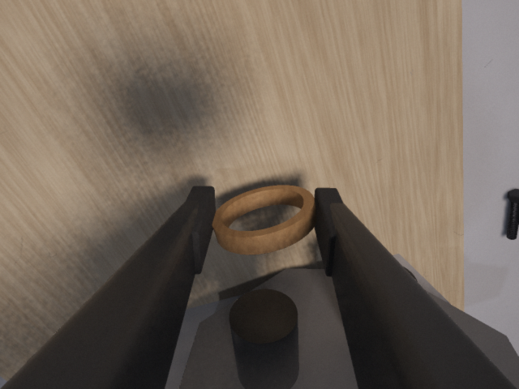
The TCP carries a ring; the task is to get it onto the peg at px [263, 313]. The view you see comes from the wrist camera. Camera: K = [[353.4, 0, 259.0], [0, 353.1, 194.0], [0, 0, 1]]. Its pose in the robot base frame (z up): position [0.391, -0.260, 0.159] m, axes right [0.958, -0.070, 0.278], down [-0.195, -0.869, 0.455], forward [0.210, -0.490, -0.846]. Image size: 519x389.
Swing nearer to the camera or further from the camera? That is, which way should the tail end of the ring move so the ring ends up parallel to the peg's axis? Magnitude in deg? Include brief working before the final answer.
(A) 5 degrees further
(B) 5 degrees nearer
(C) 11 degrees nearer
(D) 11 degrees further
If it were straight, the ring would be seen about 56° from end-on
It's seen about 61° from end-on
Its tail end leans 61 - 56 = 5° further from the camera, so its leading end points nearer to the camera
Answer: B
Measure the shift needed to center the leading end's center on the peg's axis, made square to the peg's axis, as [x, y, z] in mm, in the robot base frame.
[-9.0, 0.0, 20.1]
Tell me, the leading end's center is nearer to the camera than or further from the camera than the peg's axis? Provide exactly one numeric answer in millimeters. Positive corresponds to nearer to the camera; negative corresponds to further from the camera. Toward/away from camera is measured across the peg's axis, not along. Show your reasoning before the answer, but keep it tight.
Leading end at (266, 224), peg at (263, 313)
Gap along the axis ≈ 25.4 mm
Pushed straight on, it lands at (269, 273)
Its miss has a component of 39.4 px further from the camera
Scale that way ≈ 1.82 px/mm
Offset = 39.4 / 1.82 = 21.6 mm
Answer: -21.6
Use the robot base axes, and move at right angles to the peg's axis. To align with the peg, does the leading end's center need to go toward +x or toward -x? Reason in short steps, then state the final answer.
Move to the right ≈ -4.0 mm, along [0.97, 0.00, 0.24]
Move further from the camera ≈ -21.6 mm, along [0.24, 0.00, -0.97]
x: -4.0 × 0.97 + -21.6 × 0.24 = -9.1 mm
Answer: -x
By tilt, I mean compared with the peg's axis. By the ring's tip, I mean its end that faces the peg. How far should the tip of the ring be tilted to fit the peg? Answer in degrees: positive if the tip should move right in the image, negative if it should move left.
-9°
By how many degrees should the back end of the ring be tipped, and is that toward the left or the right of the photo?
9°, toward the right.
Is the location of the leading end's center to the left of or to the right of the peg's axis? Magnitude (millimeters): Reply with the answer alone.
right, 4.0 mm
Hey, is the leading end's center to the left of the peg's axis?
no
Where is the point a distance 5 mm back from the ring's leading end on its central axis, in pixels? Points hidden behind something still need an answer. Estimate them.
(263, 213)
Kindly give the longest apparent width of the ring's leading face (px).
102 px
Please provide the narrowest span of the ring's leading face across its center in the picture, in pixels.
50 px
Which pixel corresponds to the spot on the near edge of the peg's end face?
(265, 343)
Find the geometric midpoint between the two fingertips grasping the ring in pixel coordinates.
(264, 204)
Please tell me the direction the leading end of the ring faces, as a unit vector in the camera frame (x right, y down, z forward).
[0.23, 0.89, 0.40]
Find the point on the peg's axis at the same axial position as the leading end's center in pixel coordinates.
(258, 261)
